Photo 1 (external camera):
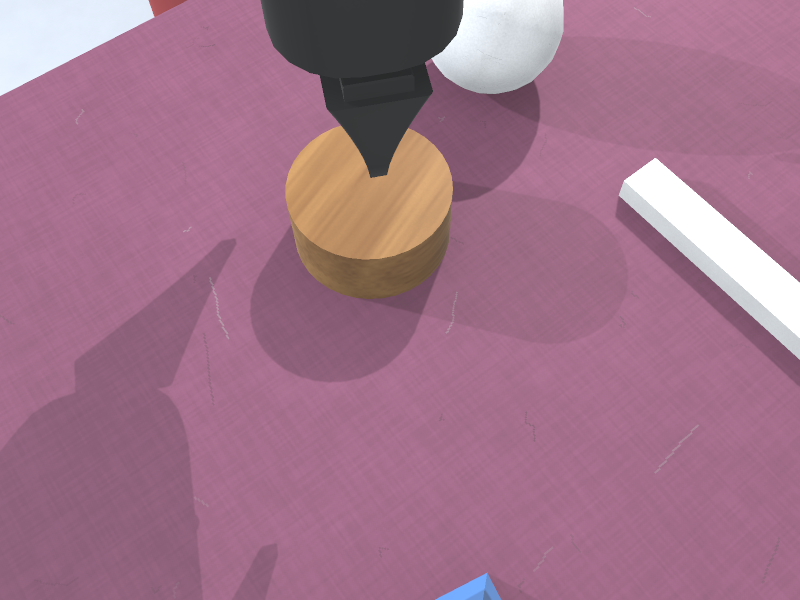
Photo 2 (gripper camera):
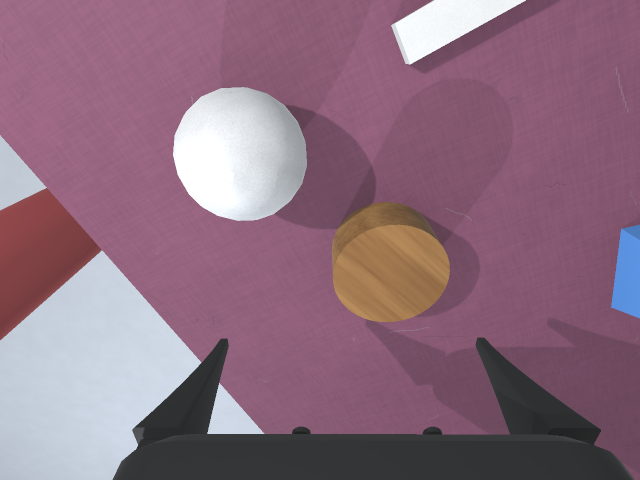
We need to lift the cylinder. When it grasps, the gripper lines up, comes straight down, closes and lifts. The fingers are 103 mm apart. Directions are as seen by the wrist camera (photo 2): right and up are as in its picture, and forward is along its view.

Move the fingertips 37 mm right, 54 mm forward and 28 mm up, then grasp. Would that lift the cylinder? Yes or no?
Yes

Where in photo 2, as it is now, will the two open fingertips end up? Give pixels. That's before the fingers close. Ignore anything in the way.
(317, 265) and (499, 264)

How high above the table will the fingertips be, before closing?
16 mm

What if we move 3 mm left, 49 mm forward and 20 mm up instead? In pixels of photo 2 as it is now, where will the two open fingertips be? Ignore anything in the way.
(246, 281) and (432, 279)

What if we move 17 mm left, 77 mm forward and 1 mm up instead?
(232, 305) and (395, 304)

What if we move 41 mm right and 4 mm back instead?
(327, 344) and (583, 344)
